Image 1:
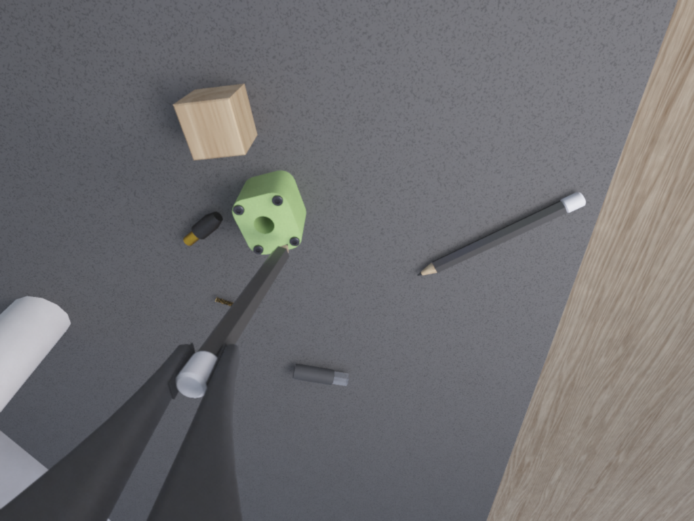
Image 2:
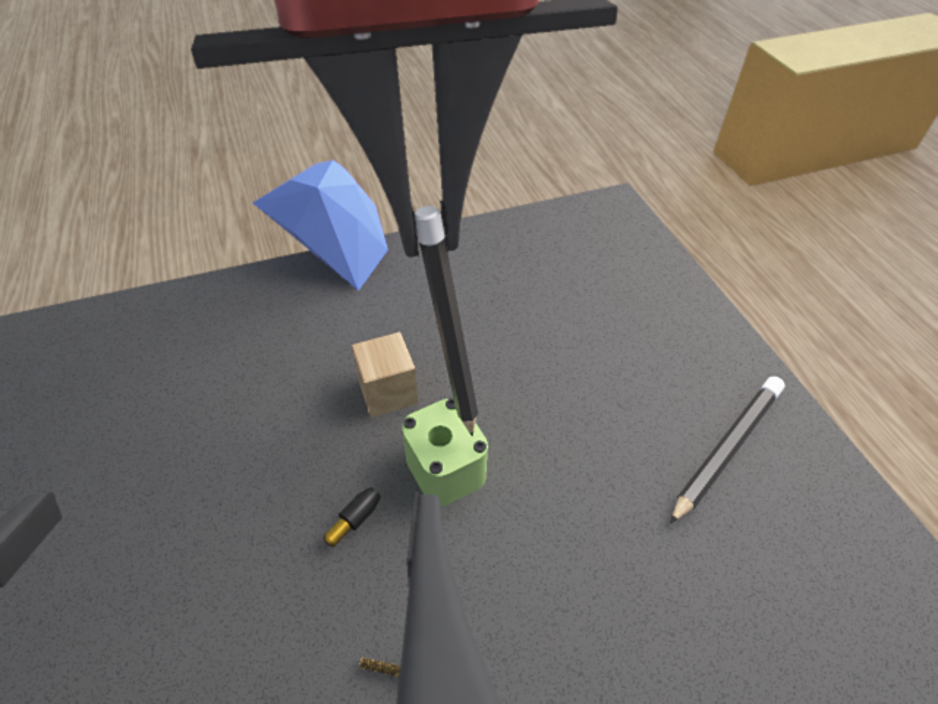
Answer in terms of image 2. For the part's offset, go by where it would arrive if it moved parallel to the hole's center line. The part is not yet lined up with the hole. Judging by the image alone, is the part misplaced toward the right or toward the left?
Toward the right

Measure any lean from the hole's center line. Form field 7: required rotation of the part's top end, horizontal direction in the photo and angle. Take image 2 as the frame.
Right, 8.5°

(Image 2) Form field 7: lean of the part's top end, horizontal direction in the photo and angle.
Left, 8.5°

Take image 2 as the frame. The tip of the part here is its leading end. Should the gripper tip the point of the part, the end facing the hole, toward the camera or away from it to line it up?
Away from it

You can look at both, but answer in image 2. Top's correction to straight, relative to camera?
11.2° toward the camera.

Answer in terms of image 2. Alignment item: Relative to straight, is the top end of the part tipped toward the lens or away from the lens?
The top end is tipped 11.2° away from the lens.

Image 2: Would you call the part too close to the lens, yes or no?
Yes

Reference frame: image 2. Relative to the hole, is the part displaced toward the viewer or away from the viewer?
Toward the viewer
